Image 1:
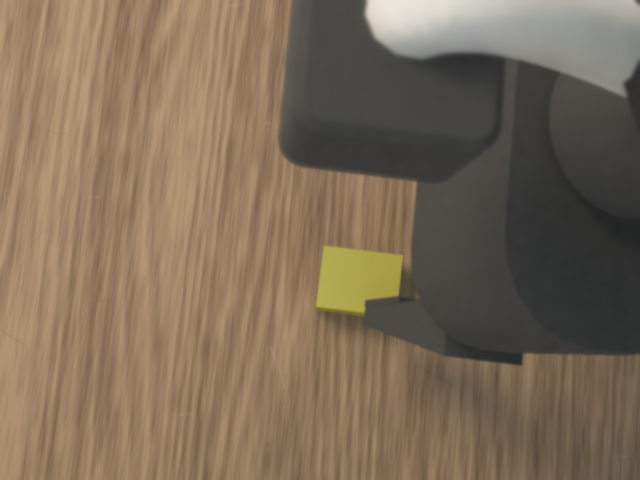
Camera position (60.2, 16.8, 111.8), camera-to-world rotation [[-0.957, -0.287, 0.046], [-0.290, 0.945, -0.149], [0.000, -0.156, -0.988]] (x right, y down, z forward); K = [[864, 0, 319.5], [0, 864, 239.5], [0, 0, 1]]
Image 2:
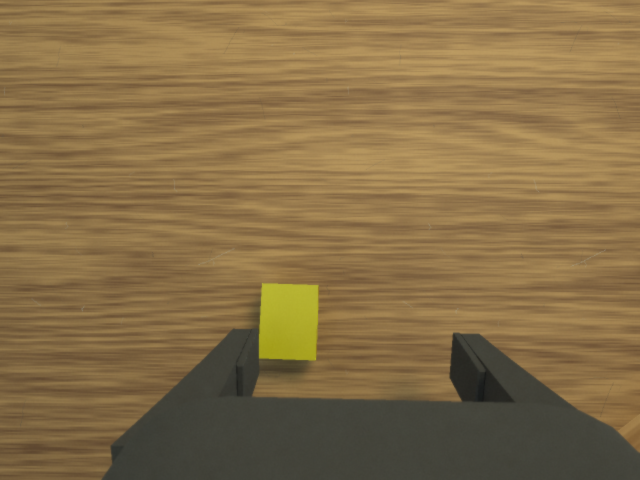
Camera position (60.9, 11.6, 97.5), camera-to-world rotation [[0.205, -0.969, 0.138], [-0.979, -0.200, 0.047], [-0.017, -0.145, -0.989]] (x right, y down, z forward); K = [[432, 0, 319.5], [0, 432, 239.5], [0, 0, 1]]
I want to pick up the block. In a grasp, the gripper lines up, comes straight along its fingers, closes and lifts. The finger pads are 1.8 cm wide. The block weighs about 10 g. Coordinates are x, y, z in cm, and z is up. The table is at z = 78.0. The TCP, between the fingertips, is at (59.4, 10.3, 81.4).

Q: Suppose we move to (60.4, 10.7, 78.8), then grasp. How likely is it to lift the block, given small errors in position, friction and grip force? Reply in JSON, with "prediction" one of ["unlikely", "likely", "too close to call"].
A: {"prediction": "too close to call"}

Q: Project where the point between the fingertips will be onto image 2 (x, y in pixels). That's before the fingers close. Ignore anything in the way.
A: (346, 320)

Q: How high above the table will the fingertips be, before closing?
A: 0.8 cm

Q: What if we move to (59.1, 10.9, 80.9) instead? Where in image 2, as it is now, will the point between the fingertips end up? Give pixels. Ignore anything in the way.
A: (335, 355)

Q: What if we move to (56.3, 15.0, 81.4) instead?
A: (207, 411)
